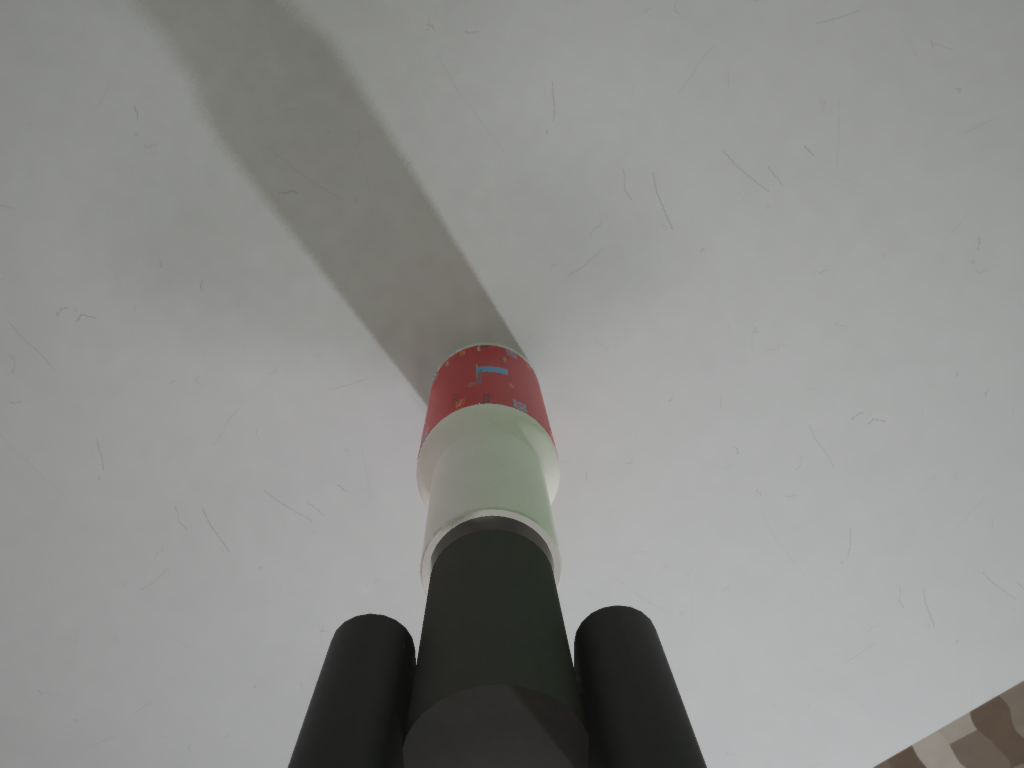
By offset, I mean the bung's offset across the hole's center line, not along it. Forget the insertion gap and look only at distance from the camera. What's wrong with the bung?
Too close to the camera.
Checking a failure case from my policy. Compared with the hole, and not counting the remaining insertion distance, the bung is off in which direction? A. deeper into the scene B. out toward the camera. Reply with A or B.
B
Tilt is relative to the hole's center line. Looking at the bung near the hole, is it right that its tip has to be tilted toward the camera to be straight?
No
